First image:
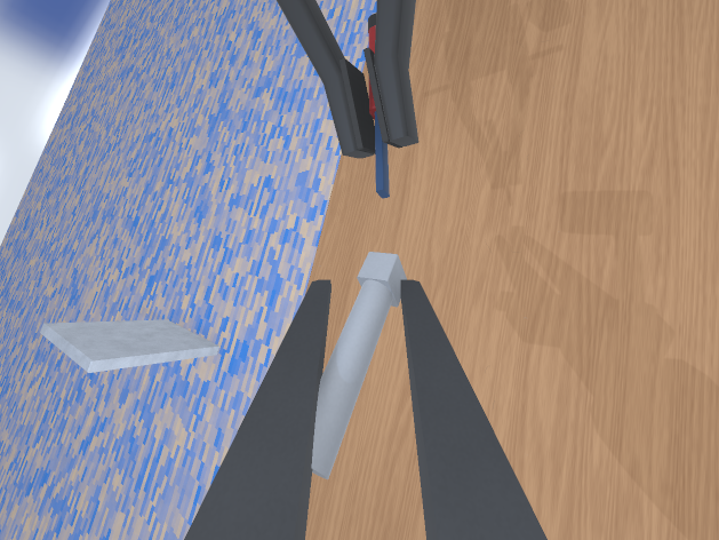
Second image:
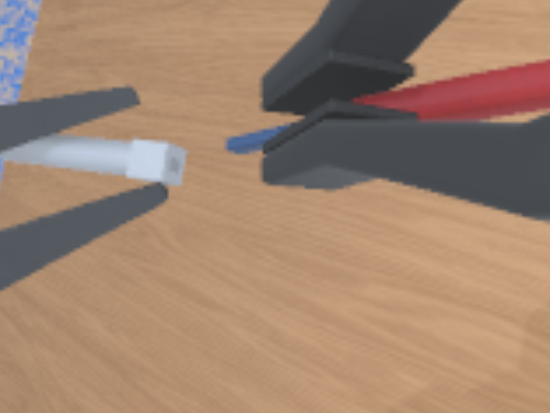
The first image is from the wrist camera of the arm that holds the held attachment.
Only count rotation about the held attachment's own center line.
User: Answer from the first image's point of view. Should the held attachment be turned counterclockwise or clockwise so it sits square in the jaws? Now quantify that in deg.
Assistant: Clockwise, 19°
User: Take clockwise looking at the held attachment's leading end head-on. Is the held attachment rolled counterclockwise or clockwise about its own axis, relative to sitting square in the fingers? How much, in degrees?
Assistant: Clockwise, 19°
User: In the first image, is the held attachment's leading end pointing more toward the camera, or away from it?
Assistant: Away
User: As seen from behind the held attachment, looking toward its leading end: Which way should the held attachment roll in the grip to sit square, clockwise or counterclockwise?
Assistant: Clockwise
